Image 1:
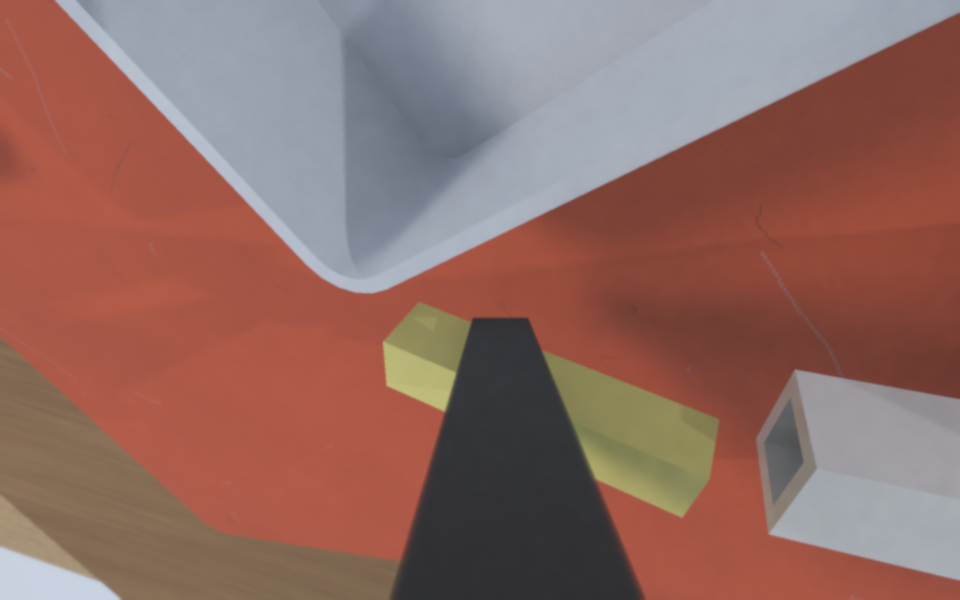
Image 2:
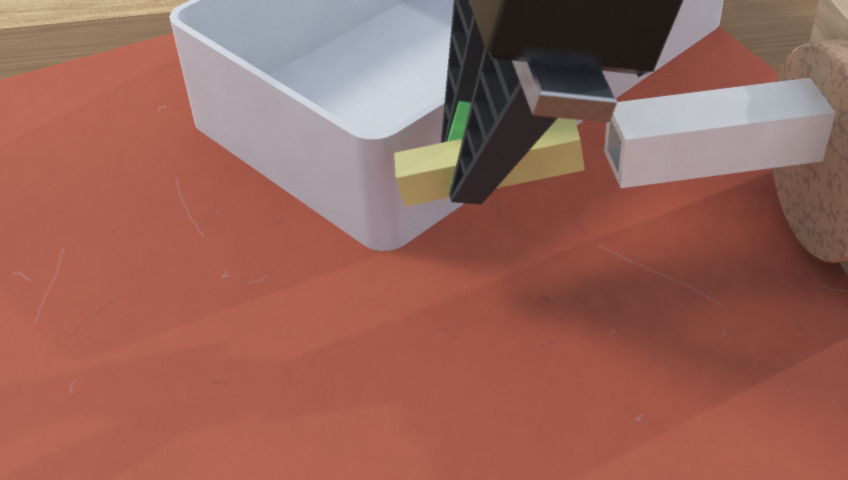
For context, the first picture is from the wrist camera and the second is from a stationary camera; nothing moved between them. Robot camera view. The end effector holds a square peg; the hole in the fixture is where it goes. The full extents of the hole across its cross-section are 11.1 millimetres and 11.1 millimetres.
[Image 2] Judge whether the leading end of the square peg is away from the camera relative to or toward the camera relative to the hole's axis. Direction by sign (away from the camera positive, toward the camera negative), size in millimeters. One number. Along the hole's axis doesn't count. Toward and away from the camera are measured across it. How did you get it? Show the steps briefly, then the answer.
Image 2: tip at (579, 142), hole at (614, 145)
Image 1: tip at (700, 468), hole at (781, 451)
Let g be the gap along the axis, d the offset away from image 2's camera, and s the offset downward in image 2
s ≈ -2.0 mm
In image 2 it looks 9.2 mm out along the axis: 0.97 g + 0.26 d = 9.2
In image 1 it looks 4.8 mm across the axis (down is positive): -0.98 d - 0.2 s = 4.8
Solving: g = 10.7 mm, d = -4.5 mm
Answer: -4.5
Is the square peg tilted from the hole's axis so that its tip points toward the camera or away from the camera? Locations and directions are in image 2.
toward
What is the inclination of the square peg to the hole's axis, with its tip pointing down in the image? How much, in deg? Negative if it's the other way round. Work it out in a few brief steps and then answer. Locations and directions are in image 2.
Tip at (579, 142)
30 mm back along its center line: (470, 165)
If it were straight, that would be at (469, 156)
The difference has a component of 8.2 px down in the image
At about 3.7 px/mm, that's 8.2 / 3.7 = 2.2 mm
Its back end leans asin(2.2 / 30) = 4° that way, so its tip points up in the image
Answer: -4
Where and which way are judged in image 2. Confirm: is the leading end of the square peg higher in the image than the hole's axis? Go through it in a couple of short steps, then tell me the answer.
Tip at (579, 142), hole at (614, 145)
Gap along the axis ≈ 10.7 mm
Pushed straight in, it lands at (617, 137)
Its miss has a component of 7.5 px up in the image
Scale that way ≈ 3.67 px/mm
Offset = 7.5 / 3.67 = 2.0 mm
Answer: yes
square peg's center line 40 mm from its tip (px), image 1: (454, 365)
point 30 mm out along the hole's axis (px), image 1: (573, 407)
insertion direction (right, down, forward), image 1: [0.96, 0.17, -0.20]
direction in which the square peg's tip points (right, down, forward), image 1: [0.90, 0.34, -0.26]
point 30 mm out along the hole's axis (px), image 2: (507, 159)
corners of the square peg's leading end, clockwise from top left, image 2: (573, 115), (580, 139), (584, 170), (578, 145)
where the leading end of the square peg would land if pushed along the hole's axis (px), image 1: (780, 486)
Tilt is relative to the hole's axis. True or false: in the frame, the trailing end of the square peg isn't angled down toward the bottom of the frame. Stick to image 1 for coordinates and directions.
True
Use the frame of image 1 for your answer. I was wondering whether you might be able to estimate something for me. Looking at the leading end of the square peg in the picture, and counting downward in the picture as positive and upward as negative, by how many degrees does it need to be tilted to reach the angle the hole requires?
-11°
